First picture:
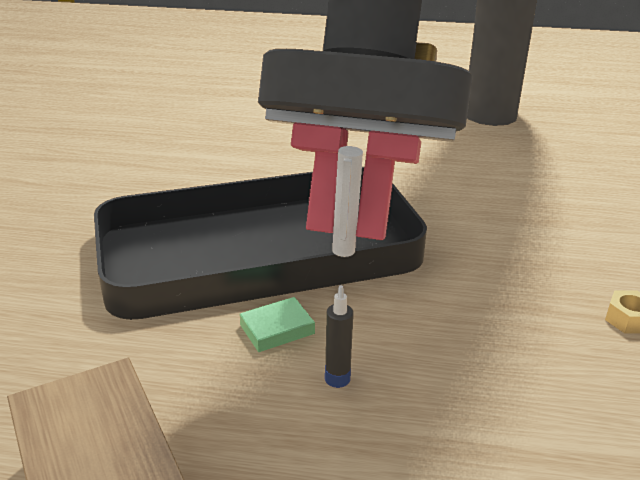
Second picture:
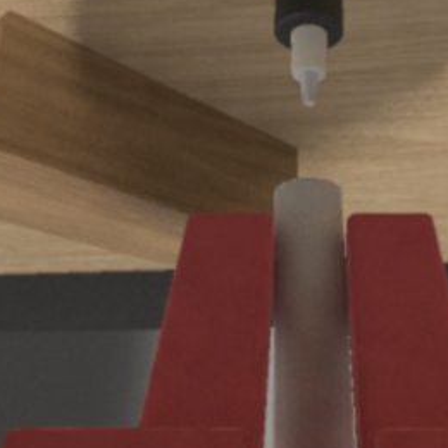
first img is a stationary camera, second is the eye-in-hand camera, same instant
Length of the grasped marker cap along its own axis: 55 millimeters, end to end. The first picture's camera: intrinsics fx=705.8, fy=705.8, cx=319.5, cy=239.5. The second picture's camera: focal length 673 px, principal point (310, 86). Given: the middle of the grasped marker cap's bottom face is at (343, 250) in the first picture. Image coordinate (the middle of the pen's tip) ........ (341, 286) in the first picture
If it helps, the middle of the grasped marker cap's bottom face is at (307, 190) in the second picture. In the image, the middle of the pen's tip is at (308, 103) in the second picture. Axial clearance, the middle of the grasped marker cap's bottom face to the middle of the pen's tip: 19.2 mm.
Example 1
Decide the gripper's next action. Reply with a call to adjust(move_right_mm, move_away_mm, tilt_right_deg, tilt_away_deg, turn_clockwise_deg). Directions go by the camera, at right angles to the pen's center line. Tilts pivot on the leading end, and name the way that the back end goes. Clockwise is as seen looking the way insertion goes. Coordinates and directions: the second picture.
adjust(0.1, 4.2, -1, 1, 0)
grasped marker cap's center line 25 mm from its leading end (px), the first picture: (346, 207)
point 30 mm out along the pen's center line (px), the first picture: (342, 237)
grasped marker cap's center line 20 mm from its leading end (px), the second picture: (310, 312)
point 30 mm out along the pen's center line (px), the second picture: (308, 261)
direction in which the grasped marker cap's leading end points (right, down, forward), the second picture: [-0.02, -0.85, 0.53]
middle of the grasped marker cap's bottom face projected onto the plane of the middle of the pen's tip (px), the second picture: (308, 91)
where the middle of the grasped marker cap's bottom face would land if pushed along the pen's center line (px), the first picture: (342, 281)
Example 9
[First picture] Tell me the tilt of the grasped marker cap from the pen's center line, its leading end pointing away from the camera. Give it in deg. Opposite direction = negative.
-0.7
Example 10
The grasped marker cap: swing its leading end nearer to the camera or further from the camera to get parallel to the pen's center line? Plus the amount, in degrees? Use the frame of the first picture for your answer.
0.7° further
